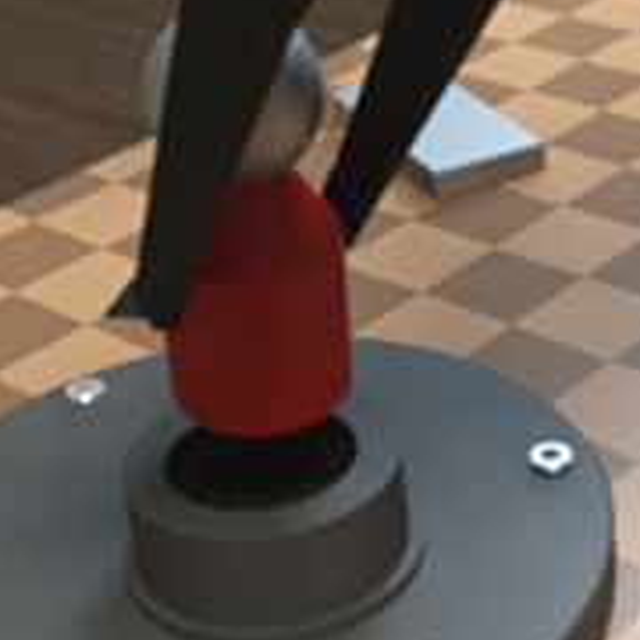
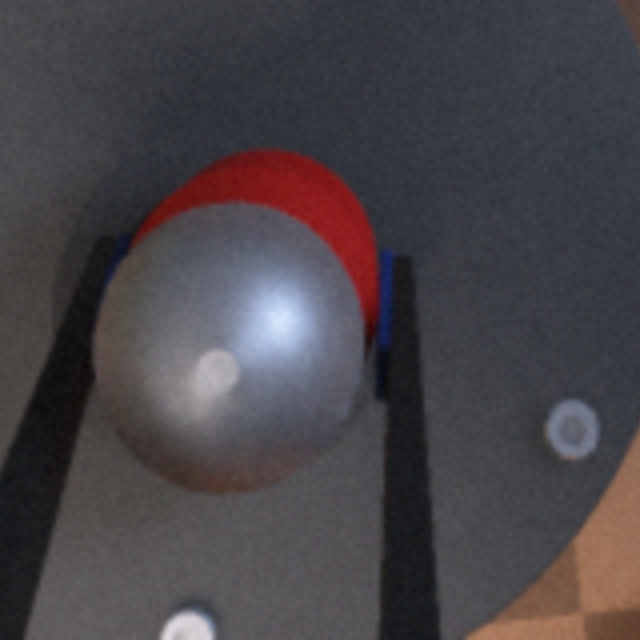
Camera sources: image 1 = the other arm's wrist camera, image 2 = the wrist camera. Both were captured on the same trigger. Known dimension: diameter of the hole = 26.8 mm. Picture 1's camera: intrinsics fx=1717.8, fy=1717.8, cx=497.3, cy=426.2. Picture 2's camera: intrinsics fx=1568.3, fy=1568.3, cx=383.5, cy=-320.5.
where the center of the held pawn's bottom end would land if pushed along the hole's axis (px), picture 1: [269, 428]
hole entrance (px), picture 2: [222, 303]
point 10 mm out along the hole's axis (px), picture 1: [252, 393]
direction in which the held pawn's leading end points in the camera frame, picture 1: [0.00, 0.80, 0.60]
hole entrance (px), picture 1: [261, 454]
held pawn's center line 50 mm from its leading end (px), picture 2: [223, 358]
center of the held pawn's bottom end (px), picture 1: [262, 383]
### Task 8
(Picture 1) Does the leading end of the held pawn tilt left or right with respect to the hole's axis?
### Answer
left
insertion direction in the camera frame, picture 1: [0.05, 0.83, 0.55]
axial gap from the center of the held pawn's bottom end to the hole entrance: 7.4 mm
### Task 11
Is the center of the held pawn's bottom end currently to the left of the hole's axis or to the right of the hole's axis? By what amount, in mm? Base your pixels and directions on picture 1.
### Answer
right, 1.6 mm
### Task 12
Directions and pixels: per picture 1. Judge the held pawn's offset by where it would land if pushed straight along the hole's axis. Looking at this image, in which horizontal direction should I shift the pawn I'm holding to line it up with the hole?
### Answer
To the left.
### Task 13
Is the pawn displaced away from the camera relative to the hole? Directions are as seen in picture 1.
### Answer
Yes
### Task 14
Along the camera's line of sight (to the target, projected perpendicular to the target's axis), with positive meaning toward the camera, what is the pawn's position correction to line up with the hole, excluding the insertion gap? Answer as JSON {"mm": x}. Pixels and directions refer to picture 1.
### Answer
{"mm": 6.5}
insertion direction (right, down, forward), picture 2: [-0.02, 0.30, 0.95]
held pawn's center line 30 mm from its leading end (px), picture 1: [244, 193]
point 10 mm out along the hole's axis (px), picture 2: [215, 311]
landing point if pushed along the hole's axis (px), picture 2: [267, 262]
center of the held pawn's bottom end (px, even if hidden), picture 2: [264, 266]
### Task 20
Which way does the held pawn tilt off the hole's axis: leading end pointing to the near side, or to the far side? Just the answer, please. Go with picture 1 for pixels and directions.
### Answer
far side
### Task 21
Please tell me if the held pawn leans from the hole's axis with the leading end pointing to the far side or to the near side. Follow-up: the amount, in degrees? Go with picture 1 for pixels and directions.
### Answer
far side, 4 degrees
